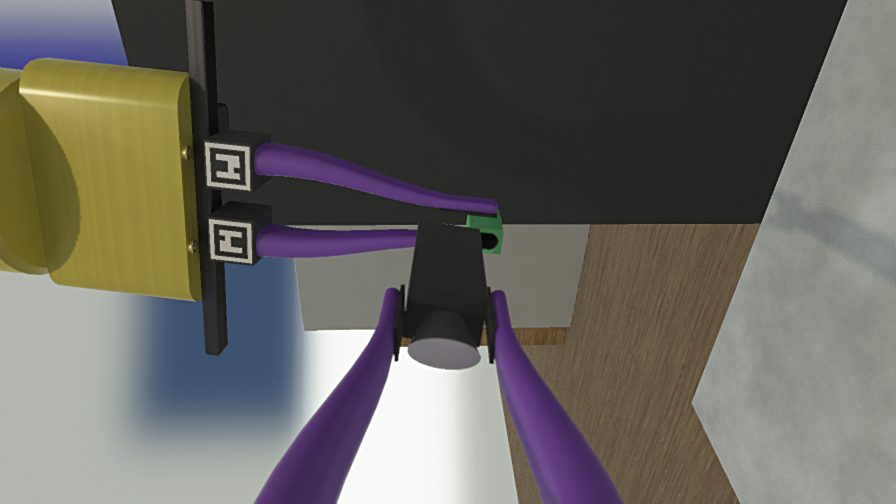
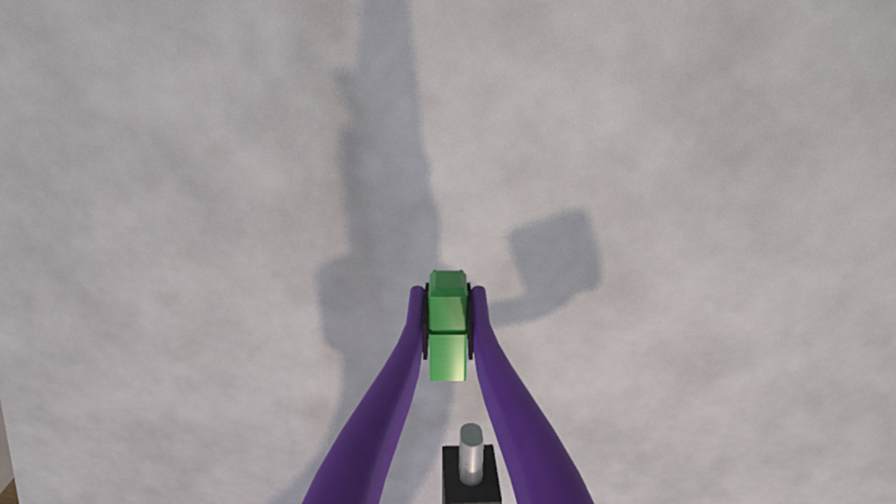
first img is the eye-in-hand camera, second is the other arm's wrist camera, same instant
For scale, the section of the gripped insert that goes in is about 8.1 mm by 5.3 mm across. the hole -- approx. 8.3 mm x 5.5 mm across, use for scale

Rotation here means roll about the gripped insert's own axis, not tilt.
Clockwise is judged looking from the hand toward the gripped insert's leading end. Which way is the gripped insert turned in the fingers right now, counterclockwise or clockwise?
clockwise

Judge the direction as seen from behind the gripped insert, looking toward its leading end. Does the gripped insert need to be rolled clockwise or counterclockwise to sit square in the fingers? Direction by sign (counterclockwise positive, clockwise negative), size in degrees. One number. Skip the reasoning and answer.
7.0
